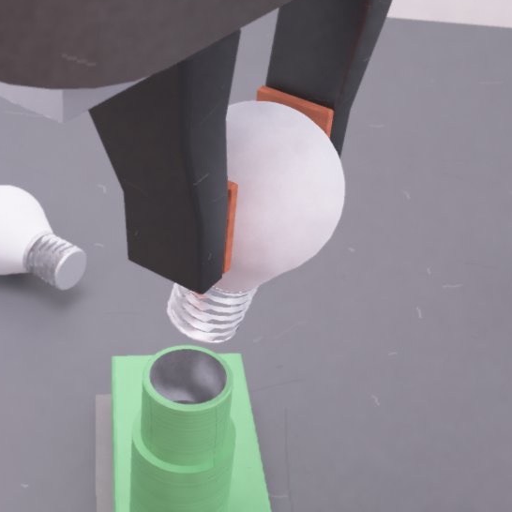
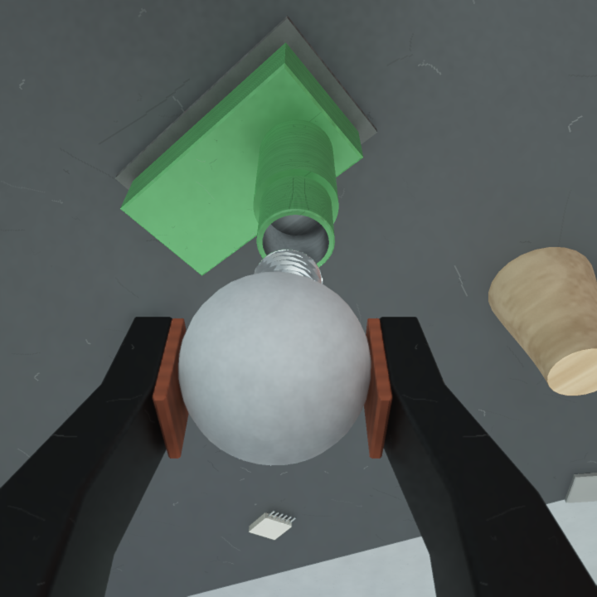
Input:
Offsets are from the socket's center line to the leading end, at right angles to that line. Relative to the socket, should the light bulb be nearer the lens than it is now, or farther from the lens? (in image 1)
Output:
Nearer
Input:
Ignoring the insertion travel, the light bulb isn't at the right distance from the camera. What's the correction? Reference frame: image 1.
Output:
Bring it closer to the camera.
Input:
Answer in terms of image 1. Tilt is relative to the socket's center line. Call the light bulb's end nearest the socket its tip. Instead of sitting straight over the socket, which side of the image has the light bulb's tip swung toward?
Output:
Left
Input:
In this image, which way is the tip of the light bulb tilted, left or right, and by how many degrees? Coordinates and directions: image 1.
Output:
Left, 13 degrees
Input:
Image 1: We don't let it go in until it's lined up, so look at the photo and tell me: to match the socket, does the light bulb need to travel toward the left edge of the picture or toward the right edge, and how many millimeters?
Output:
Toward the left edge, 2 mm
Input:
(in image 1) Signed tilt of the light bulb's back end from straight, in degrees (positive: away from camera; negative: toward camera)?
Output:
-5°
